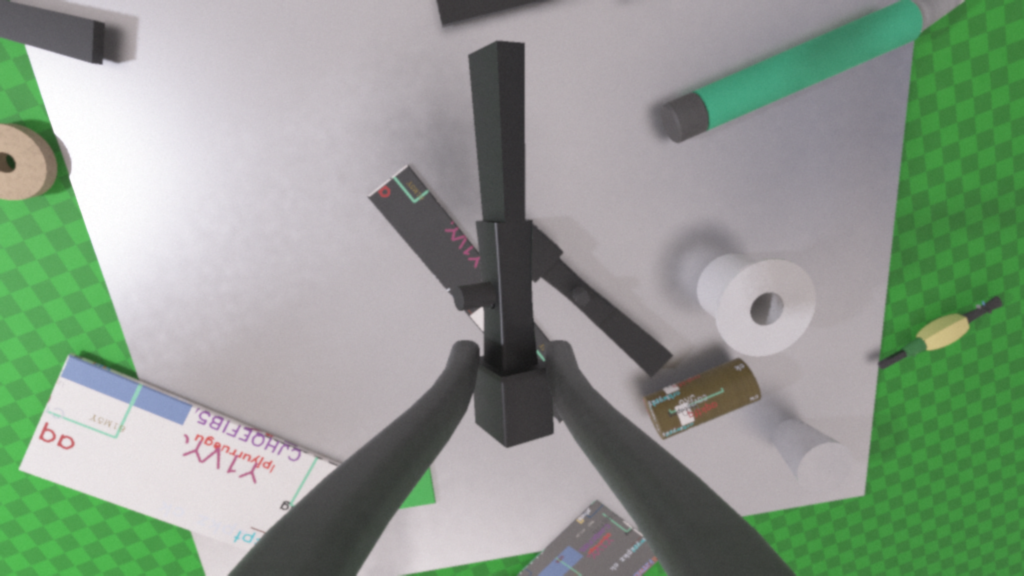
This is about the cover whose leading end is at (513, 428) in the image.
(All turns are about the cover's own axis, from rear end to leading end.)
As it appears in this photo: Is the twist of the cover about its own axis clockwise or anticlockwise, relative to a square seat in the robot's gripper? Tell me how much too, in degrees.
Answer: 29° anticlockwise
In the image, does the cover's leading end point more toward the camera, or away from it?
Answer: away
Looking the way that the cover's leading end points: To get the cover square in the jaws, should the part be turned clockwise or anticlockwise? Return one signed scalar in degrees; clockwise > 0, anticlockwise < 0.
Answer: 29
